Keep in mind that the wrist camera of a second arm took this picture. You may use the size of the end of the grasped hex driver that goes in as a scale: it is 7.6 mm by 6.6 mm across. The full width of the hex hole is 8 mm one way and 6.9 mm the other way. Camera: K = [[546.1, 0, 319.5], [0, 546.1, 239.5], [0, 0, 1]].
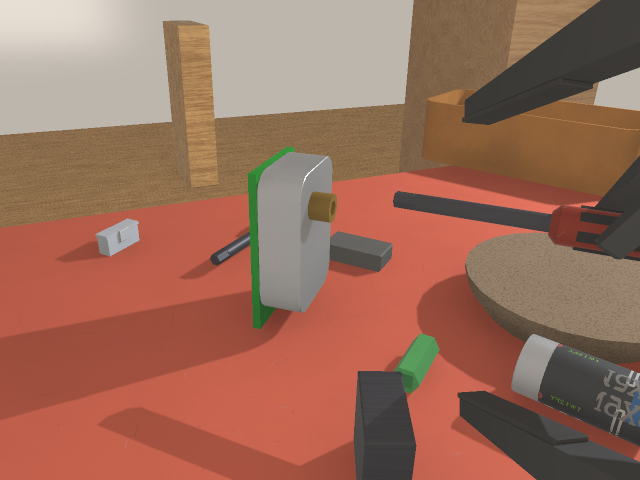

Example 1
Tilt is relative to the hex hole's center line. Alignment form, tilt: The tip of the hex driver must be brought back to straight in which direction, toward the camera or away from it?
The tip must be brought back 5° toward the camera.
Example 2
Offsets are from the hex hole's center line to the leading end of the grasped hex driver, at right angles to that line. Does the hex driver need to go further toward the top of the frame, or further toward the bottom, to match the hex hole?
Further toward the bottom
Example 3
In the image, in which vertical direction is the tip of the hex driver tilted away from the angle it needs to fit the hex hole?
Up
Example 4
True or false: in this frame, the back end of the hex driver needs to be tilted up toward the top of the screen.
True
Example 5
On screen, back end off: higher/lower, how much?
Lower, 2°
